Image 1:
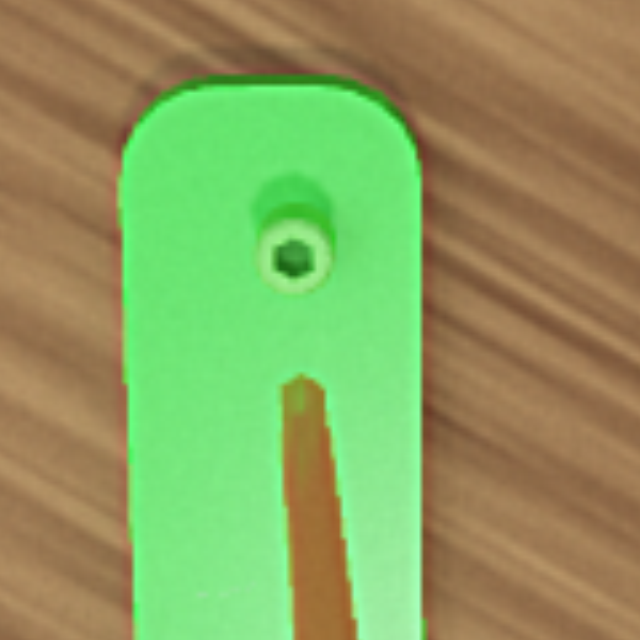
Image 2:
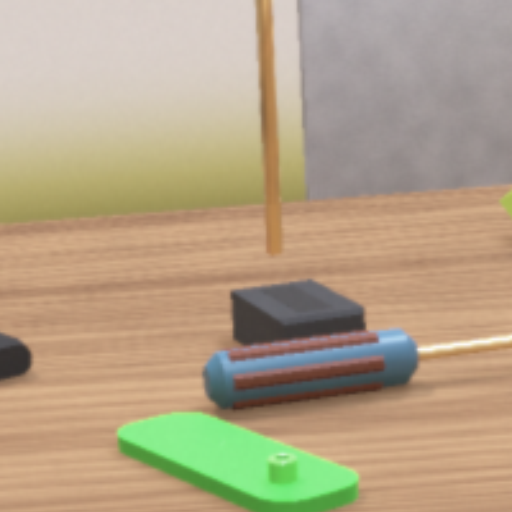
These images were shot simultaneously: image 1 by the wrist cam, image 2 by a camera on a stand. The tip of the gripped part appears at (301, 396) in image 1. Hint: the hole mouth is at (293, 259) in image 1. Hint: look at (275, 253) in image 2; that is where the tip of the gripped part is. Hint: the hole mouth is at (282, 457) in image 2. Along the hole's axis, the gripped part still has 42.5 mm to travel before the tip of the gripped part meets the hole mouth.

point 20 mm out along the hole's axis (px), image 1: (283, 344)
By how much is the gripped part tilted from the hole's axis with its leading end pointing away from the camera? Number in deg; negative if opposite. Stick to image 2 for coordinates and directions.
6
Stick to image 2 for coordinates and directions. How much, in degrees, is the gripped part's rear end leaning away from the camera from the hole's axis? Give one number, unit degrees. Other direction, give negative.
-6
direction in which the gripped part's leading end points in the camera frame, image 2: [0.08, 0.89, 0.45]
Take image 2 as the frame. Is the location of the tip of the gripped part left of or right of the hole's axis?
right
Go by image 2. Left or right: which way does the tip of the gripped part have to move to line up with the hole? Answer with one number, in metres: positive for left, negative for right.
0.0007
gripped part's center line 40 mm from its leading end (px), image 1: (321, 593)
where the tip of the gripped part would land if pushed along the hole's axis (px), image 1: (320, 205)
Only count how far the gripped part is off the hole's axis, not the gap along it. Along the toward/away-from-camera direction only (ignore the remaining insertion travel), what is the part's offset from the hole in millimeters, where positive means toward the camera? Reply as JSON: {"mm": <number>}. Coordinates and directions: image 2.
{"mm": 4.7}
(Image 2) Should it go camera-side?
No.
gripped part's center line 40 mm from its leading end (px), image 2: (265, 39)
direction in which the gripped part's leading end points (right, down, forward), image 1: [-0.06, -0.21, 0.98]
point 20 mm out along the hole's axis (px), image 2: (277, 361)
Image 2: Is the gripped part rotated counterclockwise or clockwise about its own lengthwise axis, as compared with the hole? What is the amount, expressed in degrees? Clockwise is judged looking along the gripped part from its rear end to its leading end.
Hard to tell from this view: probably between 10° clockwise and 22° counterclockwise. A closer look or another angle would help.
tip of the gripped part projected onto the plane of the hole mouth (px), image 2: (286, 464)
